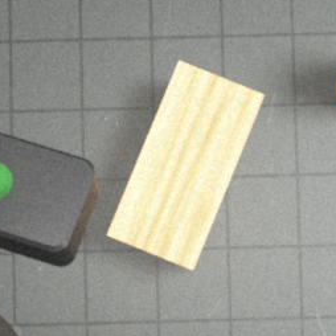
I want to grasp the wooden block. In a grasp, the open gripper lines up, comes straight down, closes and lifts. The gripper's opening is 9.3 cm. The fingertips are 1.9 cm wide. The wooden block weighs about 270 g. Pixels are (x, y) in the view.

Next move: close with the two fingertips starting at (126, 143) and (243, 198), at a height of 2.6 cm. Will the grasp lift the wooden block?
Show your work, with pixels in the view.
Way in: clear.
The fingers overlap it by 3.1 cm from their tips.
Width at the pads: 6.2 cm
Once gripped, the pads press on it head-on.
Weight: about 270 g
Center of mass: (185, 170), 0.1 cm horizontally from the middle of where it's gripped
The pads can hold that.
Answer: Yes.
